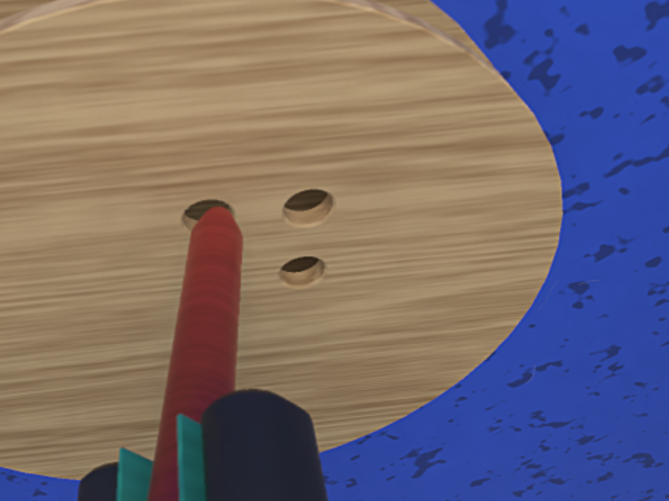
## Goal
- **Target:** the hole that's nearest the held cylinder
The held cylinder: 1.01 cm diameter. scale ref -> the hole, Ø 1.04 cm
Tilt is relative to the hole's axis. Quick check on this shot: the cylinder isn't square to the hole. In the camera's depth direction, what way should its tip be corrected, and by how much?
Toward the camera, 12°
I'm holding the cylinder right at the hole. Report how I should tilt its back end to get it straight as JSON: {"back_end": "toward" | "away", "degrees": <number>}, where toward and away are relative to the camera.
{"back_end": "away", "degrees": 12}
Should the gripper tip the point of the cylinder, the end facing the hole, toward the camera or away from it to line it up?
Toward the camera
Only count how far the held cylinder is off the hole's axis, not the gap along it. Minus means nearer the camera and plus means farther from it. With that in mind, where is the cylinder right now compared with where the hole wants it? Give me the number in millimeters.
-2.8 mm
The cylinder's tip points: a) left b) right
b
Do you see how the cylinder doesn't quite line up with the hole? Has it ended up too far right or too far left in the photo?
It's ended up too far right.
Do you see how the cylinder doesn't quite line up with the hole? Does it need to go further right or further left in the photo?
It needs to go further left.
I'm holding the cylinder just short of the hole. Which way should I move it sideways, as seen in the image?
Left.
